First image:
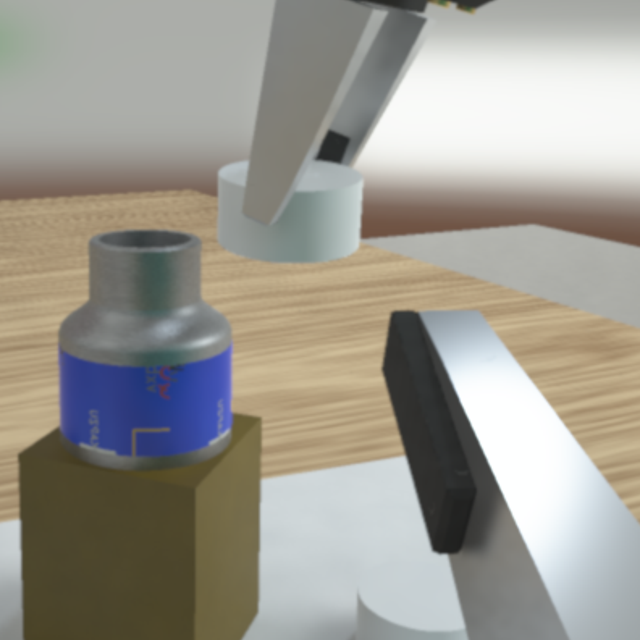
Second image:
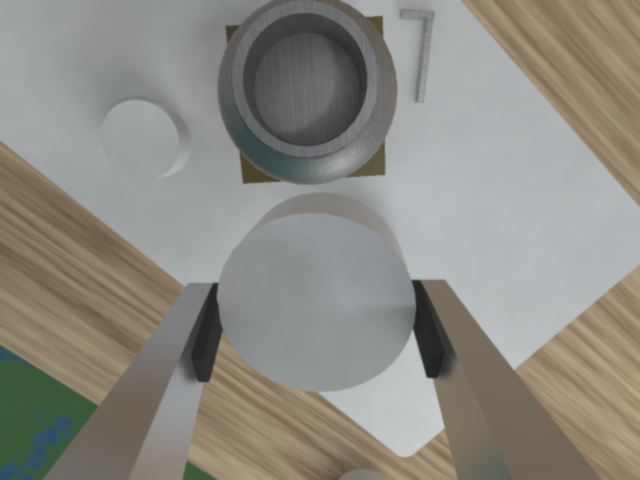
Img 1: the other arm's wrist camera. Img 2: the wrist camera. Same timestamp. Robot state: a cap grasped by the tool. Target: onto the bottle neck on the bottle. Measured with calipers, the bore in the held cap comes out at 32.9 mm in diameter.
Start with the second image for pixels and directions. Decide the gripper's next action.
Swing the cap's back end 5.6 degrees right and 3.1 degrees up in the image, pivoting on its leading end. Shift the cap 3.6 mm left and 41.4 mm up in the image. Then guide it straight on.
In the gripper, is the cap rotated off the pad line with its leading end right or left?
Right
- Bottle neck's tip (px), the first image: (145, 238)
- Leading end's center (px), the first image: (287, 241)
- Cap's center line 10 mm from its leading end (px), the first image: (288, 205)
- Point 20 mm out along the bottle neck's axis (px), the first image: (144, 168)
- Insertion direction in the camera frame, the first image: [0.00, 0.99, 0.16]
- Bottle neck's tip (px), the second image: (305, 82)
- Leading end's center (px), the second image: (322, 271)
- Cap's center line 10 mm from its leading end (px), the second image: (318, 289)
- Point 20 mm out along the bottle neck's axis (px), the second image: (302, 65)
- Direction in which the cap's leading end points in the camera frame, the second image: [0.09, -0.31, 0.95]
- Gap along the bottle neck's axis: 2.2 mm
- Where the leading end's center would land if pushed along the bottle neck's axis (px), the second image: (322, 268)
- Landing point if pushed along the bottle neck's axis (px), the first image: (287, 249)
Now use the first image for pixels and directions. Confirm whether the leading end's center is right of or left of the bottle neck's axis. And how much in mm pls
39.1 mm right
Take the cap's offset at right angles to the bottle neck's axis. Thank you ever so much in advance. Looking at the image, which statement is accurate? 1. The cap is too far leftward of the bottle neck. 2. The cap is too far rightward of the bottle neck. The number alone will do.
2
